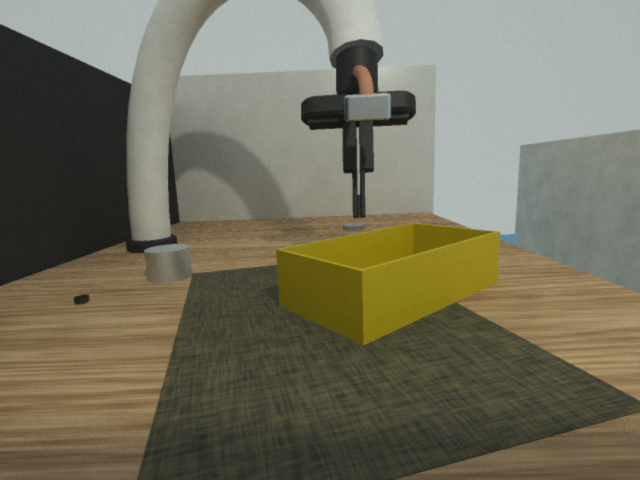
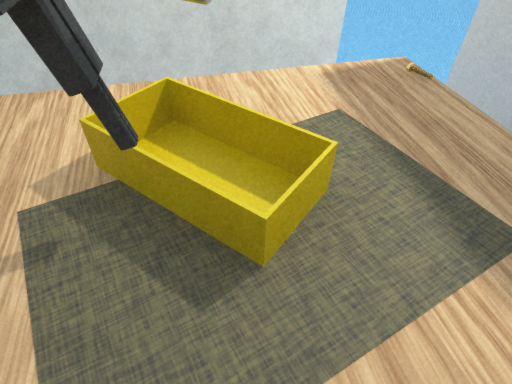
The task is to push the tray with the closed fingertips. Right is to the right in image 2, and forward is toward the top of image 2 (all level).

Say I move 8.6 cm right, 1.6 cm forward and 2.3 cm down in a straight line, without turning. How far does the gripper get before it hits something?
All the way
